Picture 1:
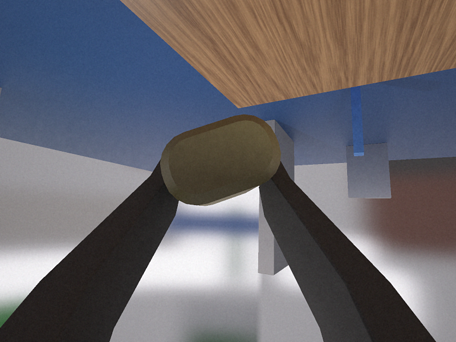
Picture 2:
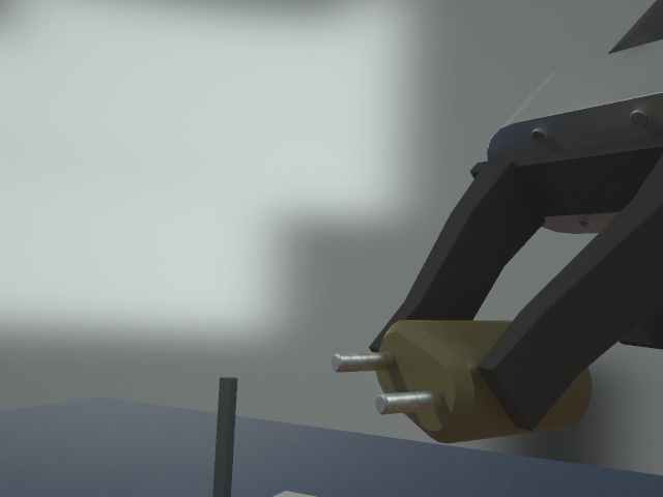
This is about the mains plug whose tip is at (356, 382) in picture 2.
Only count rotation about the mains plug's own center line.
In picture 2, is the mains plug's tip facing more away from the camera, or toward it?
toward

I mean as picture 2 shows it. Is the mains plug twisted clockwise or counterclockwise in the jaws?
clockwise
